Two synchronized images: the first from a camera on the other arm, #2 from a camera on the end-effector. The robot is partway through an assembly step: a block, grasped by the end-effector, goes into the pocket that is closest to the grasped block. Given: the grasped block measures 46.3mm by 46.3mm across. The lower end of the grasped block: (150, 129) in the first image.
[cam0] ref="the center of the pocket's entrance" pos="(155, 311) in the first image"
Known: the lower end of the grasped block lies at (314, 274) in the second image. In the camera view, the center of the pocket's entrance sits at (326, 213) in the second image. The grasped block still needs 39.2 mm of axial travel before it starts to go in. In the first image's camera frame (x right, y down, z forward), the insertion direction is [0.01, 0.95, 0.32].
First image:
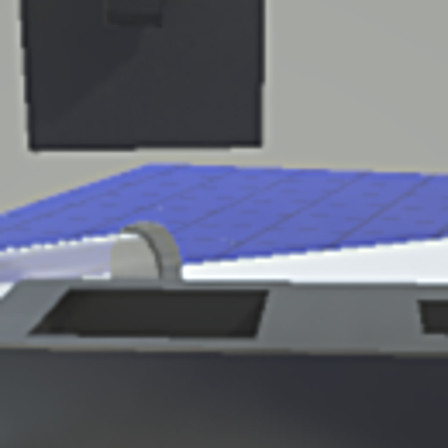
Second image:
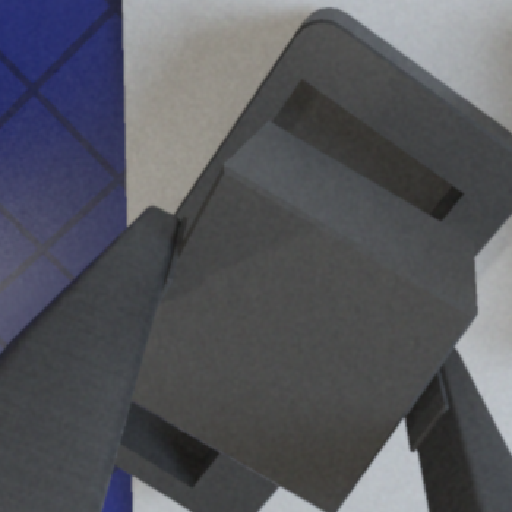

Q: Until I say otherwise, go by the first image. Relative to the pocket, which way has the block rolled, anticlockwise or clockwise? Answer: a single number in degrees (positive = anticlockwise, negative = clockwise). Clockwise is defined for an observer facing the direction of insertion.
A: 6
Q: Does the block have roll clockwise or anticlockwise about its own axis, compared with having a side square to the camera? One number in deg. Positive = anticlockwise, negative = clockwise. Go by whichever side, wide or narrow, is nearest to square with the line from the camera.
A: -2
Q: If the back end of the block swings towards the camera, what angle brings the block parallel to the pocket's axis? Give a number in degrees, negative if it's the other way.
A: -4
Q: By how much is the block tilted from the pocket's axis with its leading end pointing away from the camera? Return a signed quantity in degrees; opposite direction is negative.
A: 4
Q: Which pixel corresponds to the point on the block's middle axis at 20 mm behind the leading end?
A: (147, 31)
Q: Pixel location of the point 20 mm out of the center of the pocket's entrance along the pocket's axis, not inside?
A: (154, 220)
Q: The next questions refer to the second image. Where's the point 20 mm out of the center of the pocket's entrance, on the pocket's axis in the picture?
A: (320, 242)
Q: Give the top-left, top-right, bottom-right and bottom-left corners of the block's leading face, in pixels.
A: (271, 125), (468, 241), (353, 409), (173, 304)
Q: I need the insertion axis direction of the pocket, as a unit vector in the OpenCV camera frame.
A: [0.11, -0.38, 0.92]
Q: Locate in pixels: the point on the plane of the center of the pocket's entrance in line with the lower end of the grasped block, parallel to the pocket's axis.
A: (327, 212)
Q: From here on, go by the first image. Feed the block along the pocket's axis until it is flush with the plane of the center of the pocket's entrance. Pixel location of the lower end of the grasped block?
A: (153, 311)
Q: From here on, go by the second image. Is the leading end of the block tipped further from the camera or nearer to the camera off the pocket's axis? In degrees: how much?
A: further, 2°
